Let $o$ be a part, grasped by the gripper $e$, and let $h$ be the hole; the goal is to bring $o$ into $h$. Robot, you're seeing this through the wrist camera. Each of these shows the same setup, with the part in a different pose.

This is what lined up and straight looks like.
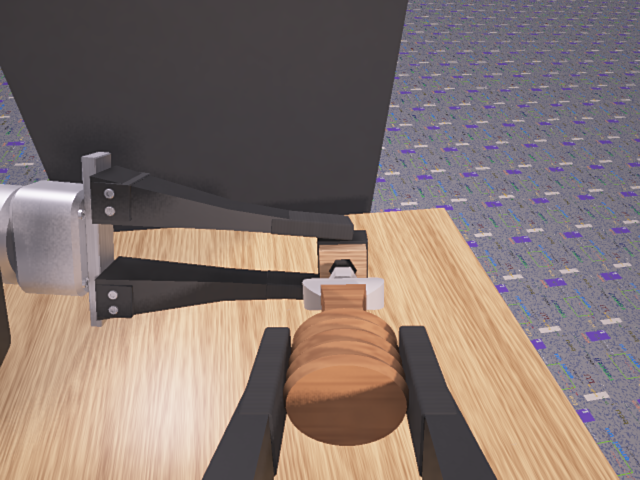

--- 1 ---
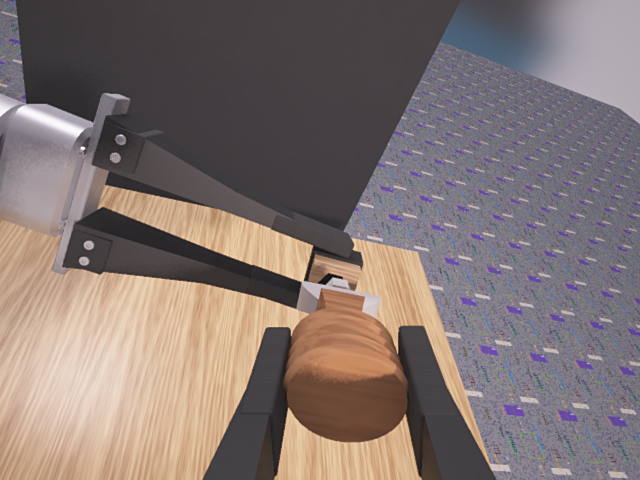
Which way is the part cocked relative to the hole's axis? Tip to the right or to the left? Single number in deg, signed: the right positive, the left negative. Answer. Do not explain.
-1

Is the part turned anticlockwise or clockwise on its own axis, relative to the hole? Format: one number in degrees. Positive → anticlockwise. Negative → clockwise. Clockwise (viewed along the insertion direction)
+3

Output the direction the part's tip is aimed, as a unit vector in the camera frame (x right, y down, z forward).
[0.01, -0.22, 0.98]

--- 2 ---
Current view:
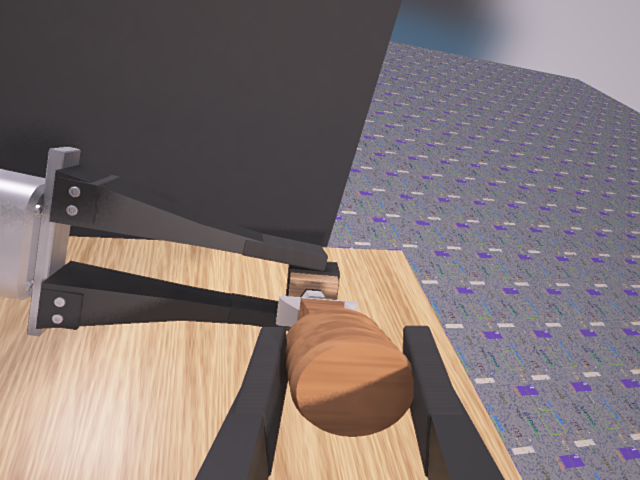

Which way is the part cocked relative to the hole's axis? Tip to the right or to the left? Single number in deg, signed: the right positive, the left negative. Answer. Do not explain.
-7

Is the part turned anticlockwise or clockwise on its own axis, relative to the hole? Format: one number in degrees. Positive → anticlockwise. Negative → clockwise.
-1

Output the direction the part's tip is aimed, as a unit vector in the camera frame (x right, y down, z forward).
[-0.15, -0.13, 0.98]

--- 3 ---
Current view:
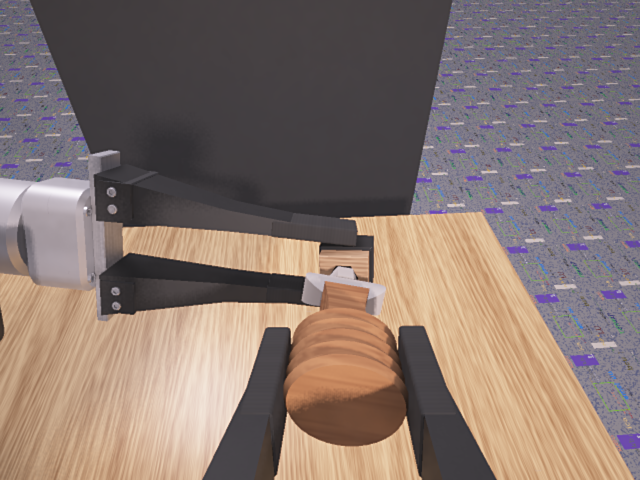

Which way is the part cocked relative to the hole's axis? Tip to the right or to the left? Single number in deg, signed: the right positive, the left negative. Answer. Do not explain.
-6

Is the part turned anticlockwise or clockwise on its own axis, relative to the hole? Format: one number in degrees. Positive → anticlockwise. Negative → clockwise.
-12

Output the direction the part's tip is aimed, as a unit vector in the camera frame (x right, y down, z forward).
[0.04, -0.31, 0.95]

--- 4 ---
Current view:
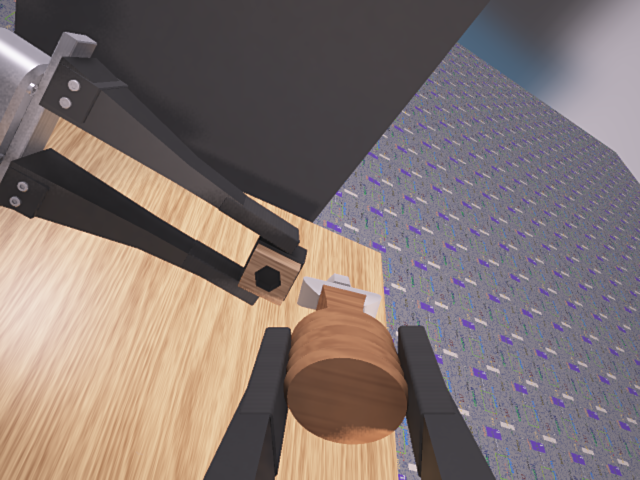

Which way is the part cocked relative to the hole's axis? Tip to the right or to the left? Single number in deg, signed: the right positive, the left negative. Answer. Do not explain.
-1

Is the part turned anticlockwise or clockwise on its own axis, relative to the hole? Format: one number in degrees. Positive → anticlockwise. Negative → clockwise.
+13

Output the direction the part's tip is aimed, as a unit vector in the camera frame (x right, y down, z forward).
[0.01, -0.25, 0.97]

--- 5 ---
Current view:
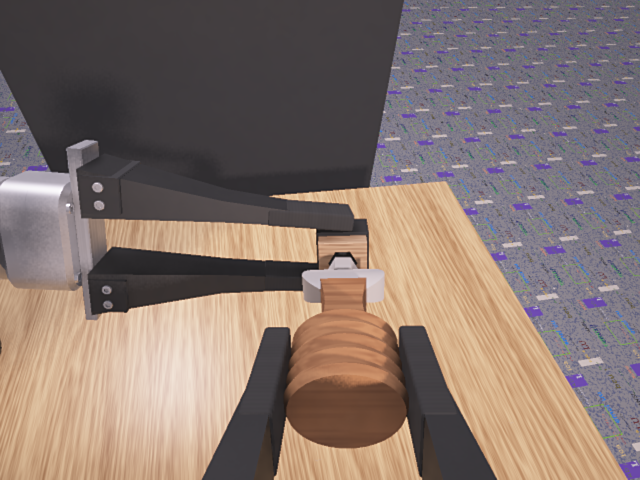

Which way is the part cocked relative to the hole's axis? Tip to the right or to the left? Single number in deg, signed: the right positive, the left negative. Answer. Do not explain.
0

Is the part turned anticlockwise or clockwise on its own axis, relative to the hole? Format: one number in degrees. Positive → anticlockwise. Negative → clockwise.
0

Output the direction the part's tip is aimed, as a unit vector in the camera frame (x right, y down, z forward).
[0.04, -0.39, 0.92]

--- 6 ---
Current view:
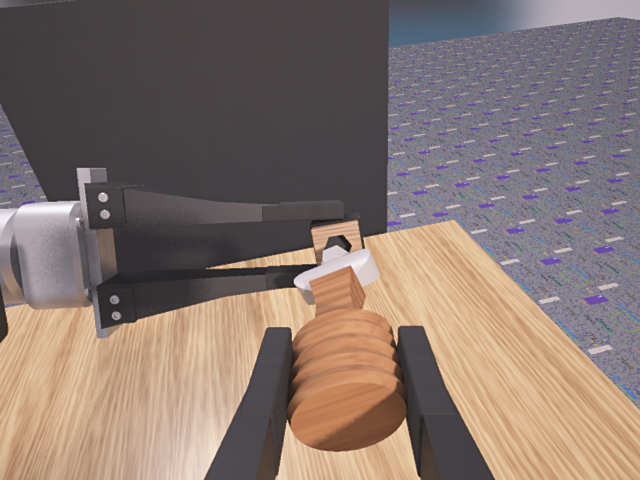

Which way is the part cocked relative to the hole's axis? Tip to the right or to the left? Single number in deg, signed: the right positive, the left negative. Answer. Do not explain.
-4

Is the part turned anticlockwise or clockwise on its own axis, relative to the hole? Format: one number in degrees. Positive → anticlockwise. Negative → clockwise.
+14

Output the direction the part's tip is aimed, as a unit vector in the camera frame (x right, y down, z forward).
[-0.01, -0.47, 0.88]

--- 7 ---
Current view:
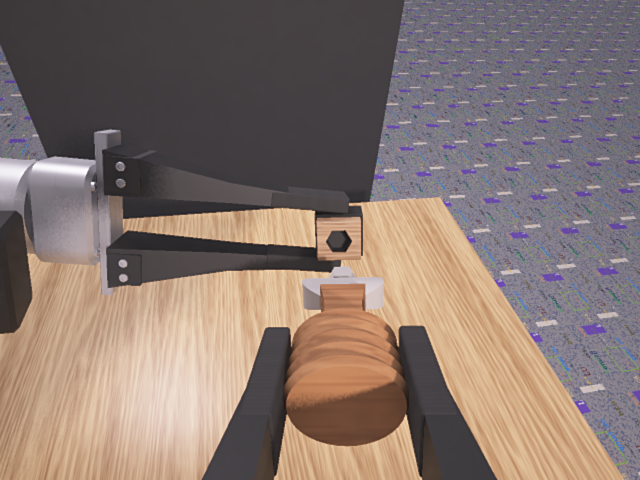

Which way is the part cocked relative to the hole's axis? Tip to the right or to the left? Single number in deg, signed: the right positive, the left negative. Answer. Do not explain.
0

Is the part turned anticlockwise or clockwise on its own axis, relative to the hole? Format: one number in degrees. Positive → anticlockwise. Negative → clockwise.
0

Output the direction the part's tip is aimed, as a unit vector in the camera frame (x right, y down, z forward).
[0.04, -0.32, 0.95]
